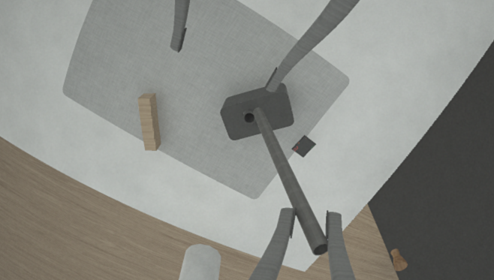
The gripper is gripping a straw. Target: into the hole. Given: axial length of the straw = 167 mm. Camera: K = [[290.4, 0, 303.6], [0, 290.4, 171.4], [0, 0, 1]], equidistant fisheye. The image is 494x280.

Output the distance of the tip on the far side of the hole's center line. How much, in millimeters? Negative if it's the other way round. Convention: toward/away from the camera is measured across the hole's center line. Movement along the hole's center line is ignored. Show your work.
Tip at [258, 112], hole at [249, 117]
Gap along the axis ≈ 13.1 mm
Pushed straight in, it lands at [258, 107]
Its miss has a component of 11.4 px towards the camera
Scale that way ≈ 0.92 px/mm
Offset = 11.4 / 0.92 = 12.4 mm
Answer: -12.4
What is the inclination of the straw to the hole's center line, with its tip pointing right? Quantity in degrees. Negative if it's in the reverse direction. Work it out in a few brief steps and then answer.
Tip at [258, 112]
50 mm back along its center line: [269, 137]
If it were straight, that would be at [255, 134]
The difference has a component of 14.2 px right
At about 1.23 px/mm, that's 14.2 / 1.23 = 11.5 mm
Its rear end leans asin(11.5 / 50) = 13° that way, so its tip points left
Answer: -13
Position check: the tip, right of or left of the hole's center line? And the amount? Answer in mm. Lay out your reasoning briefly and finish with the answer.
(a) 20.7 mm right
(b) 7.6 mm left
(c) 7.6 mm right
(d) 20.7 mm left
Tip at [258, 112], hole at [249, 117]
Gap along the axis ≈ 13.1 mm
Pushed straight in, it lands at [258, 107]
Its miss has a component of 7.5 px right
Scale that way ≈ 0.99 px/mm
Offset = 7.5 / 0.99 = 7.6 mm
Answer: c
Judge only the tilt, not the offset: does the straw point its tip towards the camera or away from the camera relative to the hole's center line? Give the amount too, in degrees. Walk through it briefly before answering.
Tip at [258, 112]
50 mm back along its center line: [269, 137]
If it were straight, that would be at [255, 134]
The difference has a component of 2.4 px away from the camera
At about 1.12 px/mm, that's 2.4 / 1.12 = 2.1 mm
Its rear end leans asin(2.1 / 50) = 2° that way, so its tip points towards the camera
Answer: 2° towards
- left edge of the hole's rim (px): [244, 117]
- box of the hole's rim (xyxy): [244, 113, 254, 122]
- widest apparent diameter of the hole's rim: 11 px
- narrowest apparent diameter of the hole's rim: 10 px
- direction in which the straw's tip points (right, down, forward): [-0.32, -0.58, 0.75]
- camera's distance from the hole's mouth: 29.8 cm
